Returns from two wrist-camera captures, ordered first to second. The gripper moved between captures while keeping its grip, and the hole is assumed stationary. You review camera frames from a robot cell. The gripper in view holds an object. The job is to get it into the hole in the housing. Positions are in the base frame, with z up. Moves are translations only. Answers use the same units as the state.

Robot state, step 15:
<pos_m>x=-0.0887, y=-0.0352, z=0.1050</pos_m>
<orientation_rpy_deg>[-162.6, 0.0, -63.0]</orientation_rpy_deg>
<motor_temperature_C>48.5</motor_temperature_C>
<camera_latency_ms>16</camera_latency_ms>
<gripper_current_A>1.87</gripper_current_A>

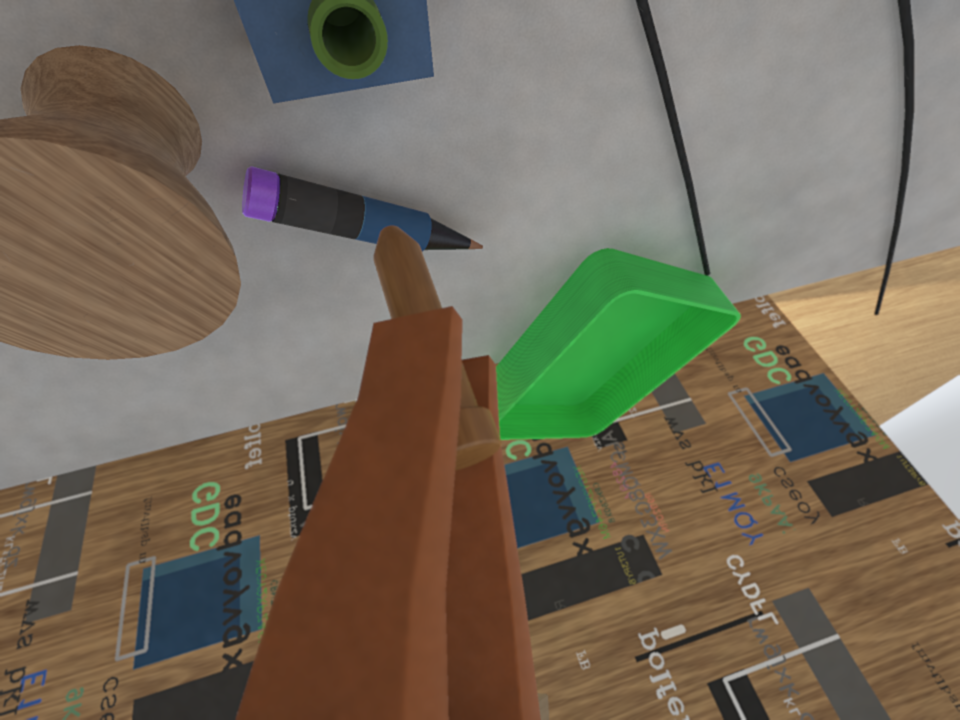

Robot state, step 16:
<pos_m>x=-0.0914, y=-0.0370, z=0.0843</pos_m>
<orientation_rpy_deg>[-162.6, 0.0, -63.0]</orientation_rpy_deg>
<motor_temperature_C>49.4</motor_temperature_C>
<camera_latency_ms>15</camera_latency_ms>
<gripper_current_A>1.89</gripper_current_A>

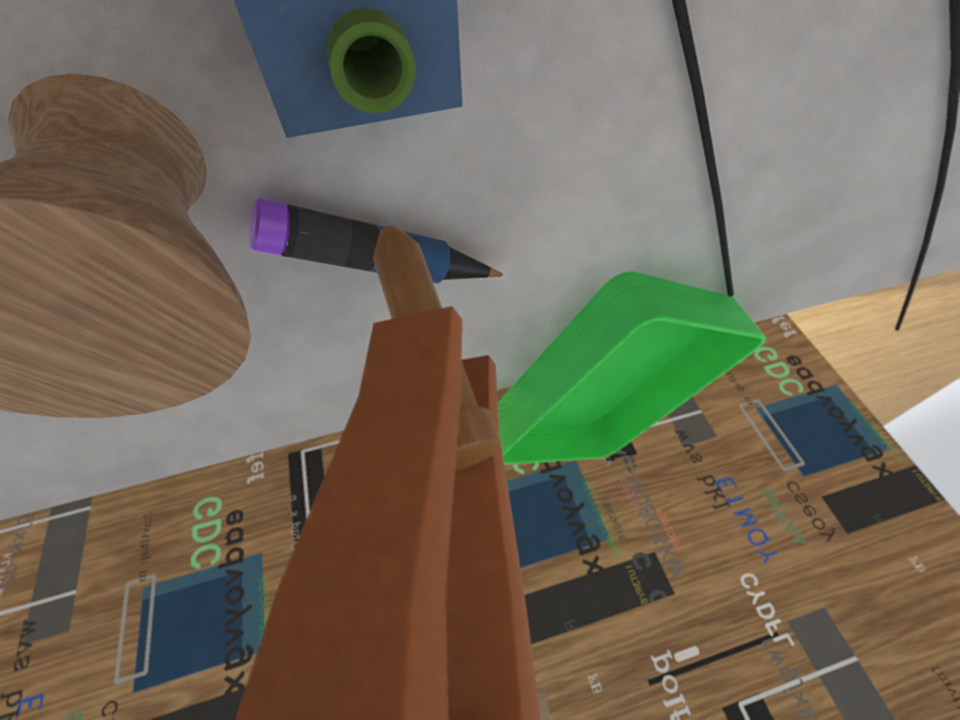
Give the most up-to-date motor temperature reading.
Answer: 49.4 C
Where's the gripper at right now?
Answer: x=-0.0914, y=-0.0370, z=0.0843
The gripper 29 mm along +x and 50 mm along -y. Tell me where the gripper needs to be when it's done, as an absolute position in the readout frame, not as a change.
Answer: x=-0.0624, y=-0.0870, z=0.0843
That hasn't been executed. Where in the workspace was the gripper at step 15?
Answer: x=-0.0887, y=-0.0352, z=0.1050
